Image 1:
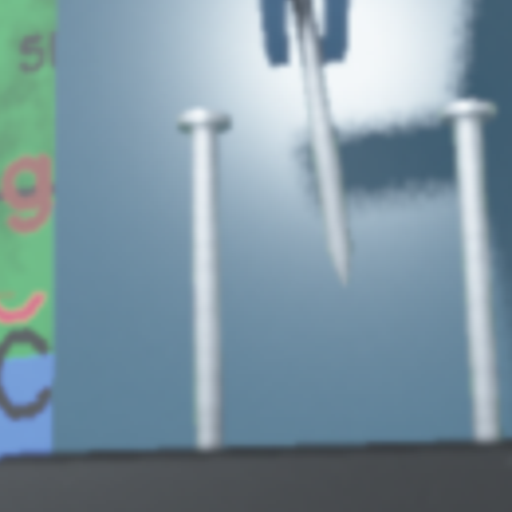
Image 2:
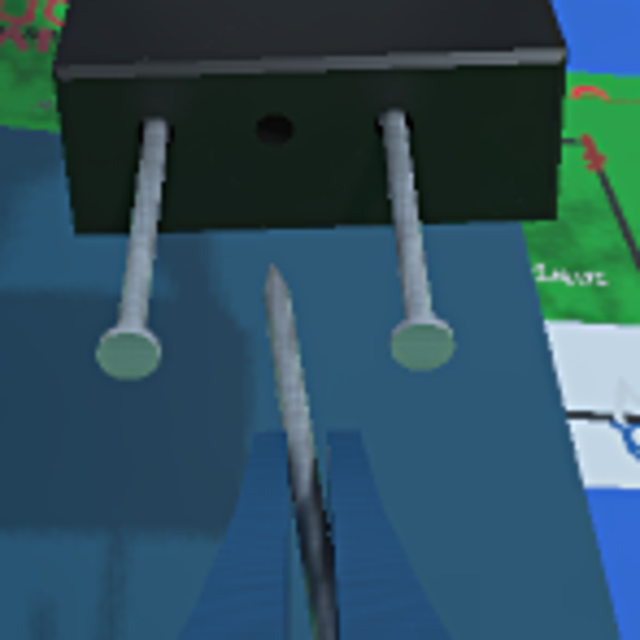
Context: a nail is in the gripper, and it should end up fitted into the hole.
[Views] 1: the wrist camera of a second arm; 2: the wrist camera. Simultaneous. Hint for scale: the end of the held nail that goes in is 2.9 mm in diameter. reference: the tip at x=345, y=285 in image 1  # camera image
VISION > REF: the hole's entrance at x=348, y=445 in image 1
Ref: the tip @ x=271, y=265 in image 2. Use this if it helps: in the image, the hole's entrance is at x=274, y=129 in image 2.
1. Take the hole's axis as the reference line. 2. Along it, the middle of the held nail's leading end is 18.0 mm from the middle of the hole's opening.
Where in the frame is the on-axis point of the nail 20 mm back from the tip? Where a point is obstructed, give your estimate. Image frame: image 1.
x=320, y=119

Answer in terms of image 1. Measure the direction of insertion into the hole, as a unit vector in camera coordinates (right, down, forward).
[0.03, 0.97, -0.22]

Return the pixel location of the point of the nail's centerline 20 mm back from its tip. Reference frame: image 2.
x=292, y=401

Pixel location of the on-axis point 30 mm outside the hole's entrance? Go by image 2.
x=275, y=303

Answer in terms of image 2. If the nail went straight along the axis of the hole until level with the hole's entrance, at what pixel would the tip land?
x=271, y=166

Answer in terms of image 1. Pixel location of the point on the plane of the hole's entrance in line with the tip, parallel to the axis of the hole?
x=352, y=447

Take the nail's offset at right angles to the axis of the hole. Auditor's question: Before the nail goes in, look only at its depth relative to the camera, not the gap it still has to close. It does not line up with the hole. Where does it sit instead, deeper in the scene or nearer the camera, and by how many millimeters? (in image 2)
Deeper in the scene, 6 mm

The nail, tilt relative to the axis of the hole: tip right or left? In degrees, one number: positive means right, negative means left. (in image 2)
-6

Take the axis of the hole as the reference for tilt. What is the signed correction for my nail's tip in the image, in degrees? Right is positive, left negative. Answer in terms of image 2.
6°
